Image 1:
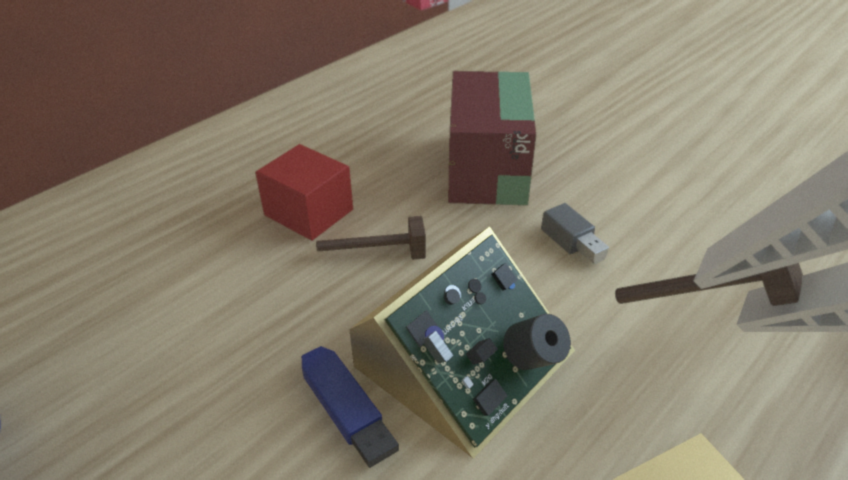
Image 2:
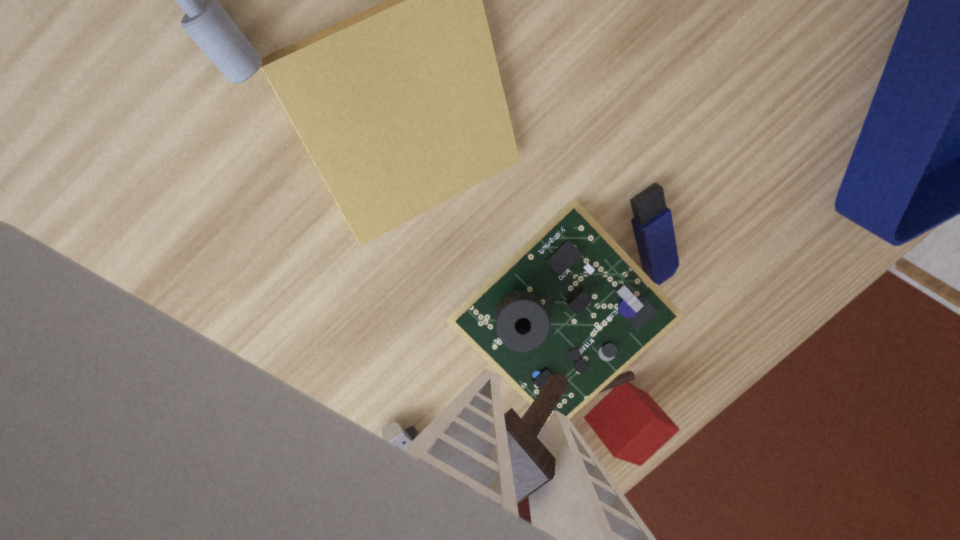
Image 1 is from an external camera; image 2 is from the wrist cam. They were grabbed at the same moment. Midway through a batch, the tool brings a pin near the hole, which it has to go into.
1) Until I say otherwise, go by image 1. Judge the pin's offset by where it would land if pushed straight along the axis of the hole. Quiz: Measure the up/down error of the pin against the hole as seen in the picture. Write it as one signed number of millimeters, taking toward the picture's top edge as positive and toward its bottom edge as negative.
+6.8 mm

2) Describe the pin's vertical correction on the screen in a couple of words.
Move it down

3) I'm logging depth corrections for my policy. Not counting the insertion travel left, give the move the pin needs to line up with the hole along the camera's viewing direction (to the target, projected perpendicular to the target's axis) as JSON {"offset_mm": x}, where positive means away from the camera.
{"offset_mm": 4.2}

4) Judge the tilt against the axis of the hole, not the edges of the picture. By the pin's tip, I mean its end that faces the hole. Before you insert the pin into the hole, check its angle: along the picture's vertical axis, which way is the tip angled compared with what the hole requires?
Up

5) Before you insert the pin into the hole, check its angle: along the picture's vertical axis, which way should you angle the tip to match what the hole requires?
Down

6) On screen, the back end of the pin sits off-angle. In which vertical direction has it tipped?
Down

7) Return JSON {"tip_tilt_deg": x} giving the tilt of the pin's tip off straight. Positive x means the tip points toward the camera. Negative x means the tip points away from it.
{"tip_tilt_deg": 19}
